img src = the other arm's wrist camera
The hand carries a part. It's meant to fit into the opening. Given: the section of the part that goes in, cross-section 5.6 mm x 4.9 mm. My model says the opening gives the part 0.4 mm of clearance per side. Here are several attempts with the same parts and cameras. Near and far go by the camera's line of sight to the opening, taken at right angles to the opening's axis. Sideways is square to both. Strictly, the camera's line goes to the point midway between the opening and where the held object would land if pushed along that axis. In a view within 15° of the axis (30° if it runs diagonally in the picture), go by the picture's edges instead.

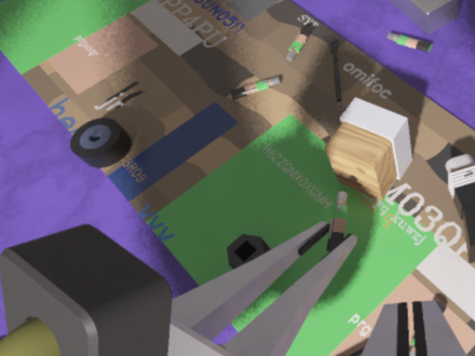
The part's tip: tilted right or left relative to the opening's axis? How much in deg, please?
23° left
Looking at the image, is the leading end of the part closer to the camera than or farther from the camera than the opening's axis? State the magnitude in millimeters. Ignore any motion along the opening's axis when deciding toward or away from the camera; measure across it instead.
1.4 mm farther
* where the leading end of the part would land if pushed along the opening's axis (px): (358, 170)

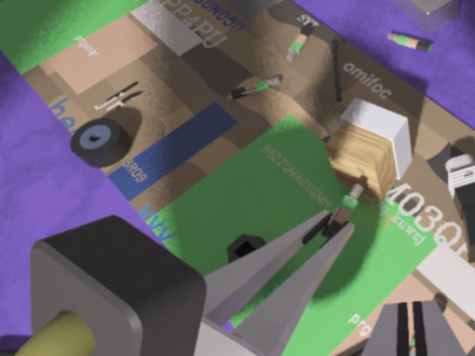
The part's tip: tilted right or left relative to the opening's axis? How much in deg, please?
2° left
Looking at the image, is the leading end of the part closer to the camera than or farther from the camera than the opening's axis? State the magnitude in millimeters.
2.7 mm closer
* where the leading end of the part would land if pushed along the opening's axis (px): (368, 173)

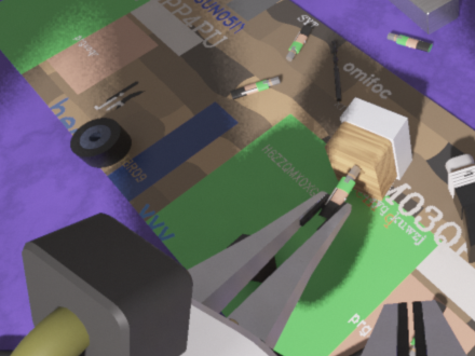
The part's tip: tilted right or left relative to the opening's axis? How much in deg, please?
2° left
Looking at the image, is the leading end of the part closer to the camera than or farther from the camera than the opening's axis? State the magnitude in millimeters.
2.9 mm closer
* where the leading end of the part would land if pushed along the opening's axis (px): (358, 166)

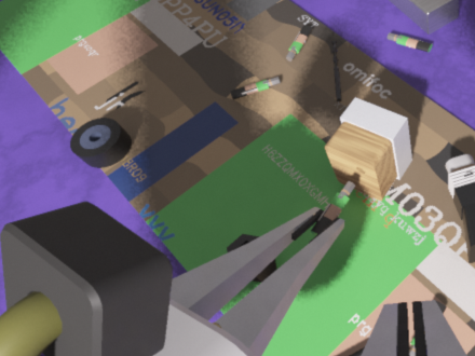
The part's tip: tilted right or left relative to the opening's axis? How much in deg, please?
0°
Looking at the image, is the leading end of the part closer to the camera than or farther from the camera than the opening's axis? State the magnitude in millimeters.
0.0 mm
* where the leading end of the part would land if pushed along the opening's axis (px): (360, 170)

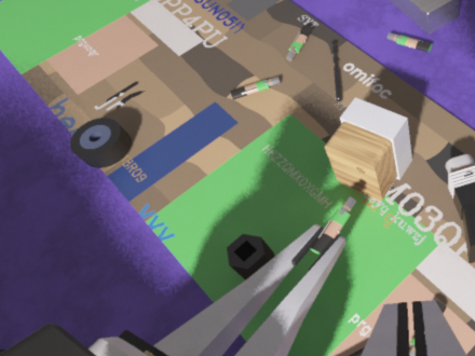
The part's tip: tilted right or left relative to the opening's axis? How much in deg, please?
0°
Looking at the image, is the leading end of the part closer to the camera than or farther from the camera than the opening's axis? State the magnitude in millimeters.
3.4 mm closer
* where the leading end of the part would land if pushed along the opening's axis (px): (369, 173)

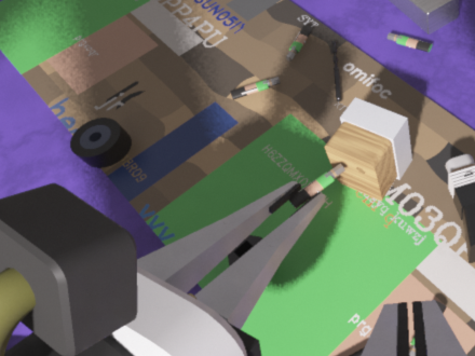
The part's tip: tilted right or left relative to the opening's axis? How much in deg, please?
18° right
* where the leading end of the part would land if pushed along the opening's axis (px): (345, 162)

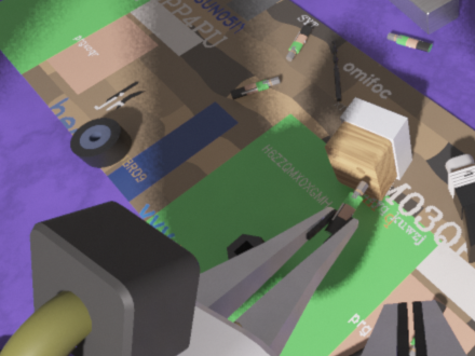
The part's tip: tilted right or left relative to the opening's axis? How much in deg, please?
0°
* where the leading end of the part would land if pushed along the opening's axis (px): (370, 175)
